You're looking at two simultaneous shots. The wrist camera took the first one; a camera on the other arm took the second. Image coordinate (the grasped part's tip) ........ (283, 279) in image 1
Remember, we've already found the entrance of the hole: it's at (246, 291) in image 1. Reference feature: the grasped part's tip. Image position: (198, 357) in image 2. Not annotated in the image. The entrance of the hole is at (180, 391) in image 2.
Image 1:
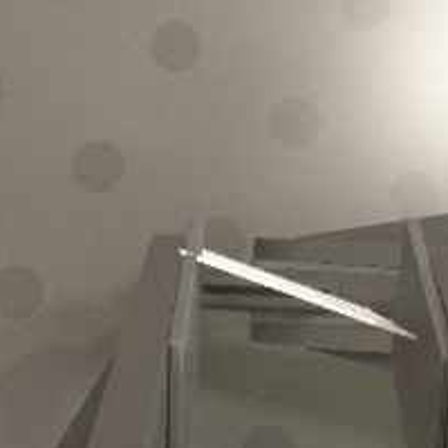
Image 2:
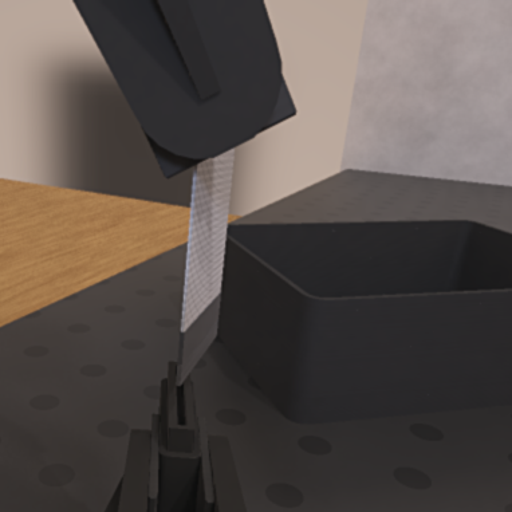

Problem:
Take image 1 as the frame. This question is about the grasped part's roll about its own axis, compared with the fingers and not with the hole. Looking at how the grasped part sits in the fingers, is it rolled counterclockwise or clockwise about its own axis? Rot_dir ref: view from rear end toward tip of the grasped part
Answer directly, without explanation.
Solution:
Clockwise
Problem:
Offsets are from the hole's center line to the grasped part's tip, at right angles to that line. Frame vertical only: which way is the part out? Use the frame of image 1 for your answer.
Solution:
Toward the top
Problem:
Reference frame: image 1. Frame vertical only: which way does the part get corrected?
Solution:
Toward the bottom
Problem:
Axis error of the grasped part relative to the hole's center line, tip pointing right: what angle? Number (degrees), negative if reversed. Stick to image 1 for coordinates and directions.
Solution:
-0.2
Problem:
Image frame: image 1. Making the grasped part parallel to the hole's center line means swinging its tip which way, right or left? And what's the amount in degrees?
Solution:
Right, 0.2°
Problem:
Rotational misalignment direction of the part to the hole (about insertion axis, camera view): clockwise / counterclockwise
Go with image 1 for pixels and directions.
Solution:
clockwise
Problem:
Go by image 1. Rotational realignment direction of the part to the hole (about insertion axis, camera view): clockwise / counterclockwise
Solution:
counterclockwise
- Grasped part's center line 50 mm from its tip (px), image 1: (296, 292)
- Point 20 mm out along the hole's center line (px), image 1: (245, 296)
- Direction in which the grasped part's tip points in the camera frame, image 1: [0.02, 0.18, 0.98]
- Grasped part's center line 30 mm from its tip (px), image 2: (212, 205)
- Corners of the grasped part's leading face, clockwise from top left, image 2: (212, 335), (216, 336), (180, 385), (176, 384)
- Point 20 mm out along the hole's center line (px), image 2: (187, 301)
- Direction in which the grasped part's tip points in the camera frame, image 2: [-0.05, 0.95, 0.31]
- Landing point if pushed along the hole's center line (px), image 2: (194, 404)
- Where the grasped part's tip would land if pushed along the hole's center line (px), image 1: (281, 277)
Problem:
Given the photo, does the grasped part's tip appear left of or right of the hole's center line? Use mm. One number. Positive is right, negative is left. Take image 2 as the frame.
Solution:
3.2
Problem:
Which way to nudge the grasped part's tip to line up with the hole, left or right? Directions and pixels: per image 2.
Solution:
Left
